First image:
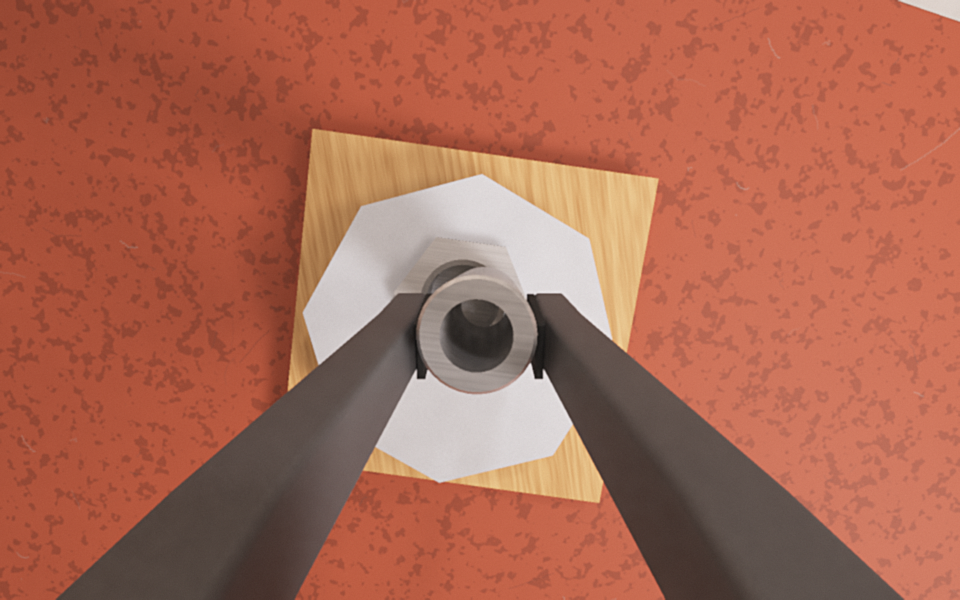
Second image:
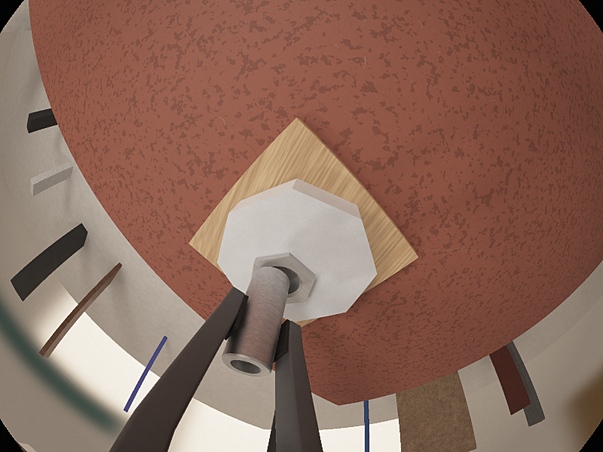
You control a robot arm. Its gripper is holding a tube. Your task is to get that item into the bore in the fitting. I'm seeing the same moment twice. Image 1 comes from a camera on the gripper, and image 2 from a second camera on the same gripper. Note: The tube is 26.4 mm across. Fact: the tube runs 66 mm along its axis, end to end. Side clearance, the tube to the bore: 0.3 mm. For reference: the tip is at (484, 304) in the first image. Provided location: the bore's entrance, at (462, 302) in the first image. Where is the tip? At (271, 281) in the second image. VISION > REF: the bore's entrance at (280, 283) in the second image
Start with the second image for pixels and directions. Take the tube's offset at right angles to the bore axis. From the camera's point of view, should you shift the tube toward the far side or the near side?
The far side

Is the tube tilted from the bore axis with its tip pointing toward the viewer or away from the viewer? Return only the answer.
Toward

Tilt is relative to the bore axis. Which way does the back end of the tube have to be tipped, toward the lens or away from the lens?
Toward the lens
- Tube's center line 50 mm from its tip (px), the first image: (479, 325)
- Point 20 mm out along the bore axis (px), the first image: (460, 310)
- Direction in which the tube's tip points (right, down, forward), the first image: [0.03, -0.10, 0.99]
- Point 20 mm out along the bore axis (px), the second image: (275, 303)
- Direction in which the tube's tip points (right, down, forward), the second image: [0.10, -0.49, 0.86]
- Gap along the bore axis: 4 mm
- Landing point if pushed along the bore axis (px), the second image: (272, 277)
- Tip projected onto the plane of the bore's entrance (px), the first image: (484, 302)
